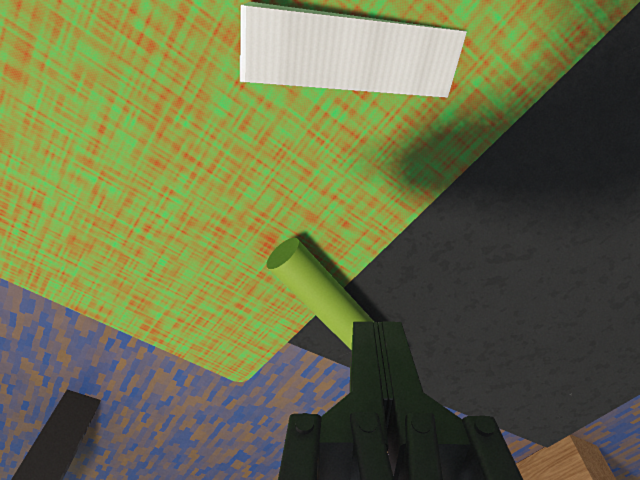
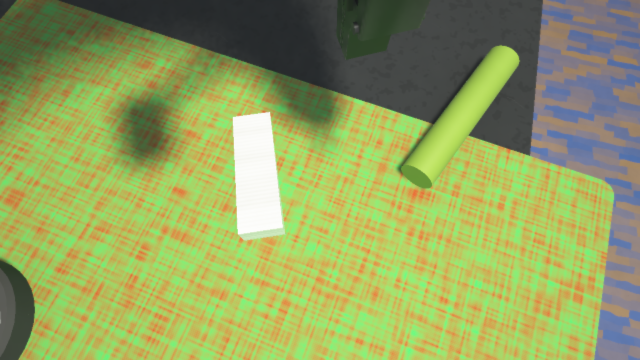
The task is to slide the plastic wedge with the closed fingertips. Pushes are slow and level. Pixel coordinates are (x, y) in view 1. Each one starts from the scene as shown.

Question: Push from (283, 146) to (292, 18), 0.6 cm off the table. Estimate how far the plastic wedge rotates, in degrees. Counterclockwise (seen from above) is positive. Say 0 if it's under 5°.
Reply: -36

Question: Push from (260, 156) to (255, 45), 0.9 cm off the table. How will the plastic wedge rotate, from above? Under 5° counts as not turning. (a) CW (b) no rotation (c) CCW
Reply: a
